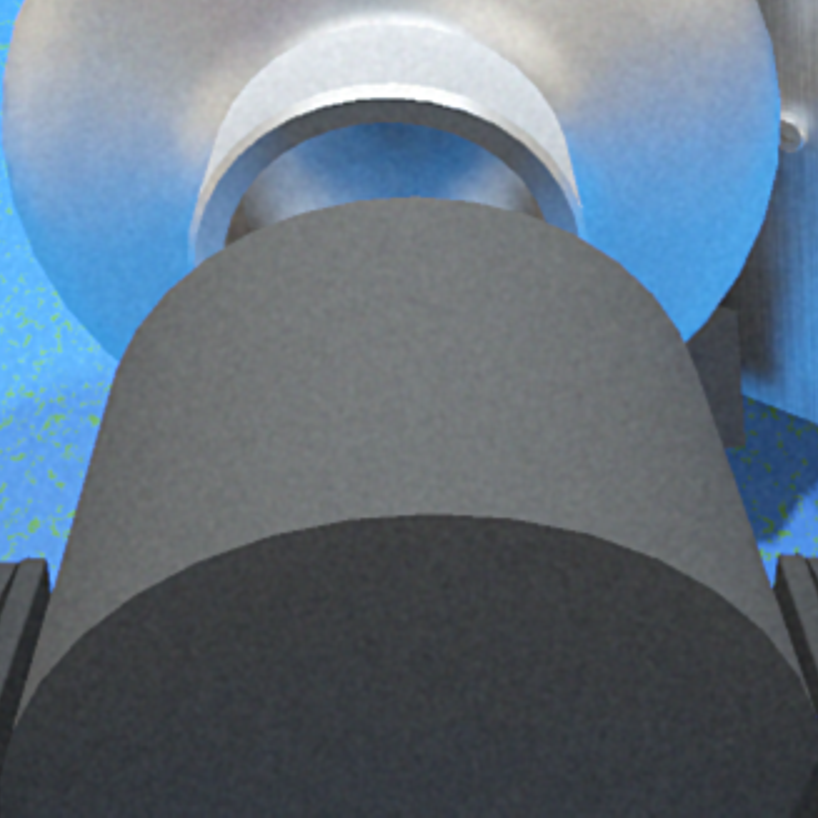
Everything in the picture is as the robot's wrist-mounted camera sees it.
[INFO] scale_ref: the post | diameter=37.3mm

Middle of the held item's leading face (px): (406, 447)
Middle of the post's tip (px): (388, 269)
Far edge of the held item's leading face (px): (400, 658)
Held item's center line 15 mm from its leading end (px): (411, 634)
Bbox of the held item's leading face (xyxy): [105, 194, 701, 658]
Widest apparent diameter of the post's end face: 386 px
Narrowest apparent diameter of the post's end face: 327 px
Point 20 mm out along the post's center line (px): (383, 426)
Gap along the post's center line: 24 mm
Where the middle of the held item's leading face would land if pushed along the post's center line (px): (407, 257)
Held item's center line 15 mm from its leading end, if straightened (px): (404, 628)
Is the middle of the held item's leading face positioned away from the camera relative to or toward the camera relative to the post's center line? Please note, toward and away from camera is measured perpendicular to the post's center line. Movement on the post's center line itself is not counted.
Toward
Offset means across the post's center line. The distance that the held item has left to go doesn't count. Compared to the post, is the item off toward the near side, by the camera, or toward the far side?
Toward the near side, 1 mm.
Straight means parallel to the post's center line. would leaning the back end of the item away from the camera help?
no
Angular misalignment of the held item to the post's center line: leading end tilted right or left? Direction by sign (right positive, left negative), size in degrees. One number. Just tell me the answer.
-2
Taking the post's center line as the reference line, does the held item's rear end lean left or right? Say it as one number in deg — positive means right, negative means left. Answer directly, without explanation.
2
